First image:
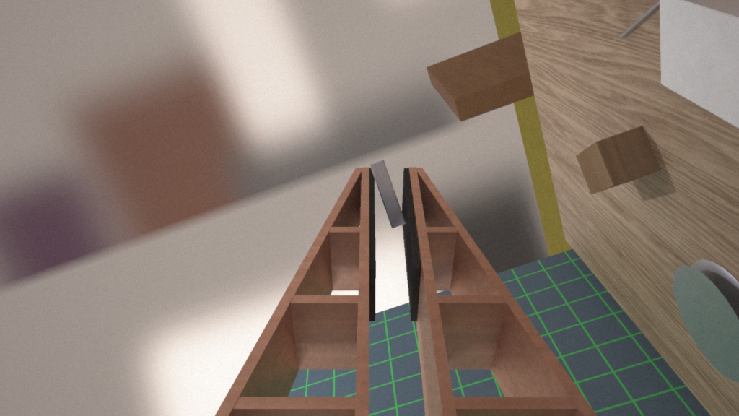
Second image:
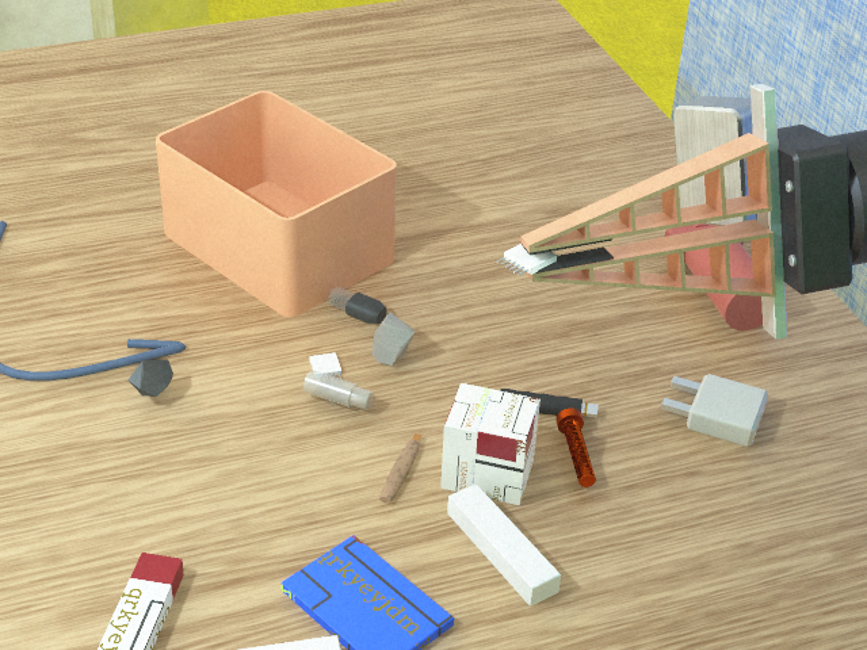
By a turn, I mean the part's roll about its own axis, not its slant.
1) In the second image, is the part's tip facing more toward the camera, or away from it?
Toward

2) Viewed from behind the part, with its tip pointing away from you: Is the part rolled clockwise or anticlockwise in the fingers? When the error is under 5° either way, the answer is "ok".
Anticlockwise

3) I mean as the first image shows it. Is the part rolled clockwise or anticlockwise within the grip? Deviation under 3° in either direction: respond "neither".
Anticlockwise
